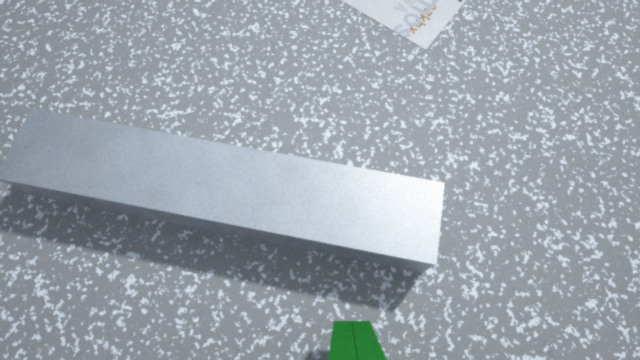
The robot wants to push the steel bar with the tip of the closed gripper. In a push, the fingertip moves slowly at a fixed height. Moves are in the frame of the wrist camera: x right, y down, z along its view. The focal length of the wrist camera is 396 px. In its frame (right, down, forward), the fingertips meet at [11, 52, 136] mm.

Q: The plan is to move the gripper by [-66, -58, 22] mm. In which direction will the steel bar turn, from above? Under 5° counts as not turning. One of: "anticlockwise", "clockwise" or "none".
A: none
